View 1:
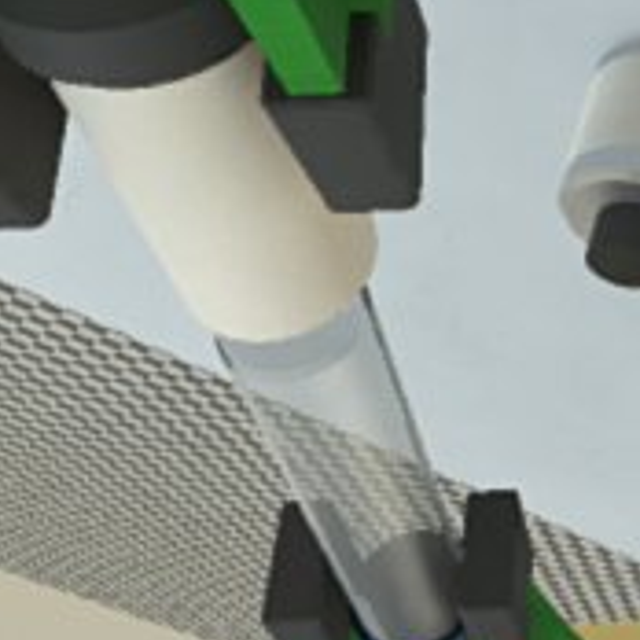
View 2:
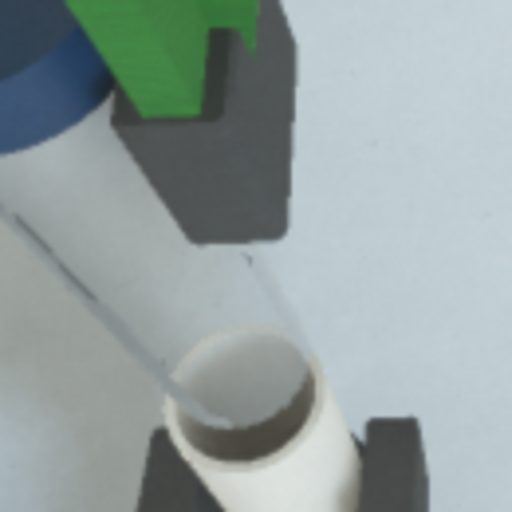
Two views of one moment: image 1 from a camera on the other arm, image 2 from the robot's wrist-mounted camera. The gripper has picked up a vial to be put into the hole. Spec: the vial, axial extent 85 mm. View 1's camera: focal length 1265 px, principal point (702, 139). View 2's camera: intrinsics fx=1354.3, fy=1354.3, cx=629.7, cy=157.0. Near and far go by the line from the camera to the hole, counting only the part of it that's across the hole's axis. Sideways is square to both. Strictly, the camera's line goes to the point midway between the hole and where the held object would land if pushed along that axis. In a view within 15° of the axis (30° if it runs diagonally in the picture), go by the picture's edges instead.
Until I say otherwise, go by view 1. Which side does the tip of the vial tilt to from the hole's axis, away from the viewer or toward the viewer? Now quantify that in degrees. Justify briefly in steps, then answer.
Tip at (291, 311)
50 mm back along its center line: (380, 514)
If it were straight, that would be at (378, 490)
The difference has a component of 22.4 px toward the viewer
At about 6.35 px/mm, that's 22.4 / 6.35 = 3.5 mm
Its tail end leans asin(3.5 / 50) = 4° that way, so its tip points away from the viewer
Answer: away, 4°
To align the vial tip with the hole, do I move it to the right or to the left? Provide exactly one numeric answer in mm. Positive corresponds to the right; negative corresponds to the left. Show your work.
Tip at (291, 311), hole at (279, 255)
Gap along the axis ≈ 11.6 mm
Pushed straight in, it lands at (263, 255)
Its miss has a component of 14.2 px to the left
Scale that way ≈ 10.01 px/mm
Offset = 14.2 / 10.01 = 1.4 mm
Answer: 1.4
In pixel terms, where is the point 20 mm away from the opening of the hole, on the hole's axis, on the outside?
(323, 348)
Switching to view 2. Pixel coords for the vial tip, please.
(239, 360)
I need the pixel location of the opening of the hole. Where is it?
(245, 395)
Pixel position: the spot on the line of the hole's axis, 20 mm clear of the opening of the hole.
(210, 334)
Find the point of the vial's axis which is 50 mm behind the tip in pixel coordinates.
(112, 187)
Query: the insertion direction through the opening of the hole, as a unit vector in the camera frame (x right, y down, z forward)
[-0.04, 0.51, 0.86]
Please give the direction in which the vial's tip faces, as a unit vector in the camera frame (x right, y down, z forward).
[-0.03, 0.44, 0.90]
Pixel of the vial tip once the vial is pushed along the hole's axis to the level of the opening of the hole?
(258, 394)
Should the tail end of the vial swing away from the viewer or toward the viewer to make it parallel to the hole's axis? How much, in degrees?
away, 3°
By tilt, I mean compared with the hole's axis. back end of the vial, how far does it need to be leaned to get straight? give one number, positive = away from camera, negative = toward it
+3°
